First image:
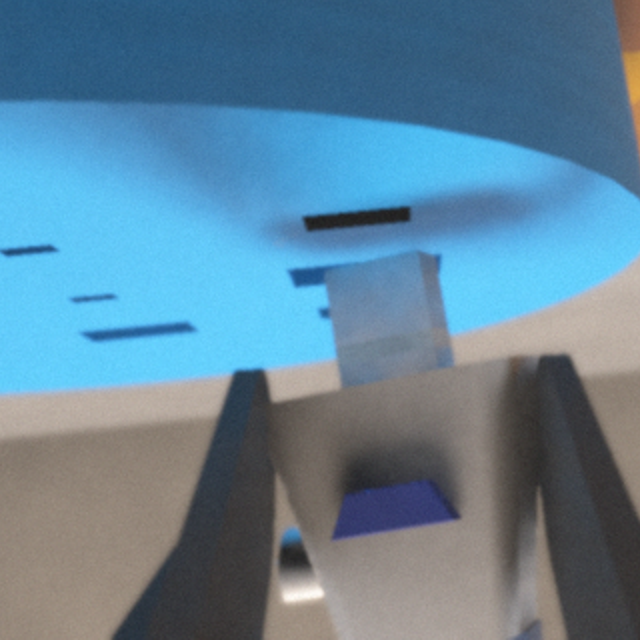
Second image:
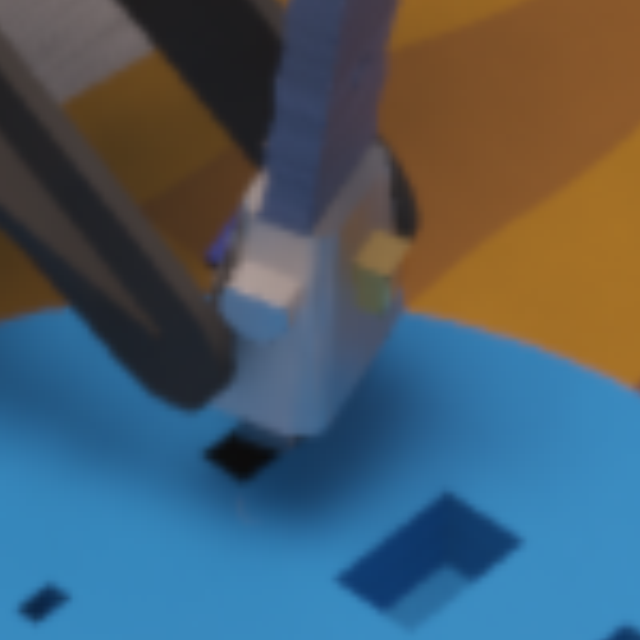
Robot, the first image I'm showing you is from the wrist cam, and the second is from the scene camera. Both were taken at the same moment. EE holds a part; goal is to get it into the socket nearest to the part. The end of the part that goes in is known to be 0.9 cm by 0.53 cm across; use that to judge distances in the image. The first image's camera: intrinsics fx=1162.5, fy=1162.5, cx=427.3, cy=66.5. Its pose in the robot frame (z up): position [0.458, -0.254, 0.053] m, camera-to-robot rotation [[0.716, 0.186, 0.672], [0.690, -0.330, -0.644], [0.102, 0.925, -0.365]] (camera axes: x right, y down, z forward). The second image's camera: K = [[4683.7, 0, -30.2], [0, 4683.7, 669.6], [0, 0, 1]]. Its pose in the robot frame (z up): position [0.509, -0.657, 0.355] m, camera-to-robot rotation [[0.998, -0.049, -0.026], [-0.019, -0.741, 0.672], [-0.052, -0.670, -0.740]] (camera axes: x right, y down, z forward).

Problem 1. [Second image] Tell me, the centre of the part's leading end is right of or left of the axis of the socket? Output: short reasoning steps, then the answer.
Tip at [279, 418], socket at [254, 444]
Gap along the axis ≈ 3.7 mm
Pushed straight in, it lands at [280, 444]
Its miss has a component of 25.2 px right
Scale that way ≈ 10.15 px/mm
Offset = 25.2 / 10.15 = 2.5 mm
Answer: right
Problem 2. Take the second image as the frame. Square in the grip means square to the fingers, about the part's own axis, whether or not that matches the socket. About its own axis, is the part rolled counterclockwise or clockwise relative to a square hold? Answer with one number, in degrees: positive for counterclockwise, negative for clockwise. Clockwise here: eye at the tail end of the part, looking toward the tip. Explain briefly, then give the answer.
Across its tip, its midline runs from [256, 408] to [303, 427]
Square in the fingers, that would run from [261, 404] to [298, 431]
So it's rolled about 19° counterclockwise
Answer: 19
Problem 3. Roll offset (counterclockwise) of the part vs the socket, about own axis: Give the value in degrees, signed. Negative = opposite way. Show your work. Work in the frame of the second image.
Across its tip, its midline runs from [256, 408] to [303, 427]
Matched to the socket, that would run from [261, 404] to [298, 432]
So it's rolled about 19° counterclockwise
Answer: 19
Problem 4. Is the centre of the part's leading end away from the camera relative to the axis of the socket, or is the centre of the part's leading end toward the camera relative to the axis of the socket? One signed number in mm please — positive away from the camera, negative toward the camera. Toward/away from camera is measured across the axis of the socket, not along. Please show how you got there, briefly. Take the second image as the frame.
The second image: tip at [279, 418], socket at [254, 444]
The first image: tip at [379, 261], socket at [357, 219]
Let g be the gap along the axis, d the offset away from the second image's camera, and s the offset to the right in the second image
s ≈ 2.5 mm
In the second image it looks 2.5 mm out along the axis: 0.71 g + 0.71 d = 2.5
In the first image it looks 4.0 mm out along the axis: 0.97 g - 0.17 d + 0.18 s = 4.0
Solving: g = 3.6 mm, d = -0.1 mm
Answer: -0.1
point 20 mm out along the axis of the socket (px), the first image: [376, 449]
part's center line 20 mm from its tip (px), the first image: [418, 491]
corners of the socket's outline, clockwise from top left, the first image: [301, 215], [410, 205], [410, 222], [307, 232]
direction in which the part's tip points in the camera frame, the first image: [-0.18, -0.94, 0.28]
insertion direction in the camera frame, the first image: [-0.10, -0.93, 0.37]
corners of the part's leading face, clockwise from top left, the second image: [274, 382], [321, 400], [285, 454], [238, 435]
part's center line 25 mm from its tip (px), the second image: [308, 230]
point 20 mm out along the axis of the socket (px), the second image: [253, 296]
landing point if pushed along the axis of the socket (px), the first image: [376, 222]
